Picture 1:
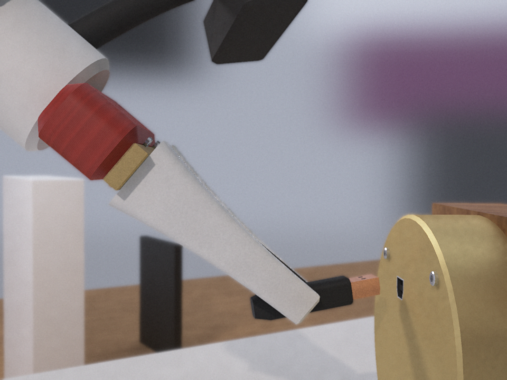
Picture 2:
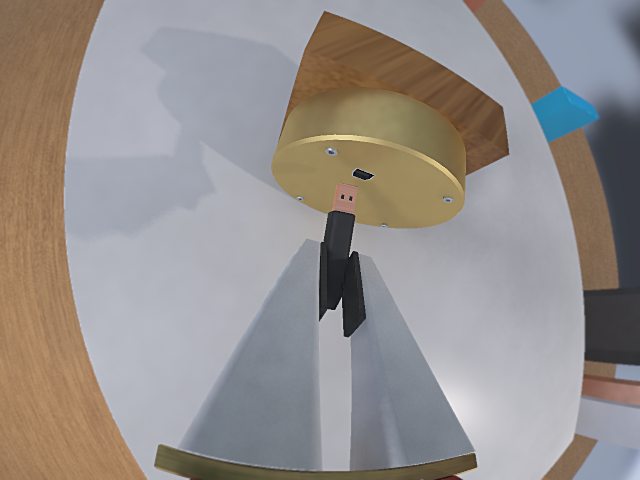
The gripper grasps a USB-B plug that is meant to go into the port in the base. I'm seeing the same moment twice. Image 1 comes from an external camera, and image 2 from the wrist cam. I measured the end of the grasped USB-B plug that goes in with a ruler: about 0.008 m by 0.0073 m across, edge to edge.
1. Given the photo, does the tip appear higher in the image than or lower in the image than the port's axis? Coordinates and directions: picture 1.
higher
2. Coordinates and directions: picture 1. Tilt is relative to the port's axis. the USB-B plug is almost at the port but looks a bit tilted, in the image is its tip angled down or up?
its tip is angled up.
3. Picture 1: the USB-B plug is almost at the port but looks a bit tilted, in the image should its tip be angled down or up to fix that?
its tip should be angled down.
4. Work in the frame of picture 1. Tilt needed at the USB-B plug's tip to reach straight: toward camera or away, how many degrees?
Toward, 5°
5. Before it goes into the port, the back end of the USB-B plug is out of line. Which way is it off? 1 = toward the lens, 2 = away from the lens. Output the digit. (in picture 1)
1
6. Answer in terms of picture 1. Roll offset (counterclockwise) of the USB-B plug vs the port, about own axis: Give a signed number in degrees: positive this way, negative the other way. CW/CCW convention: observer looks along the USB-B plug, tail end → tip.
0
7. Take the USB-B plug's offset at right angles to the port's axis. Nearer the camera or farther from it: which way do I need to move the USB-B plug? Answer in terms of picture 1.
Nearer the camera.
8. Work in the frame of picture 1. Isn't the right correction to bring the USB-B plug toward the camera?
Yes
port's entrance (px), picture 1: (400, 288)
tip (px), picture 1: (376, 284)
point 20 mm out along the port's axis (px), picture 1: (350, 288)
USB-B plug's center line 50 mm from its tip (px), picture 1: (256, 307)
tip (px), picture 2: (345, 185)
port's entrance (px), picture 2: (362, 174)
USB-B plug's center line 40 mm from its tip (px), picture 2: (330, 280)
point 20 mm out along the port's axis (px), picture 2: (353, 217)
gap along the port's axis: 7.8 mm
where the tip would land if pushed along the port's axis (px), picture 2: (349, 169)
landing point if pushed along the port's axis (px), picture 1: (395, 284)
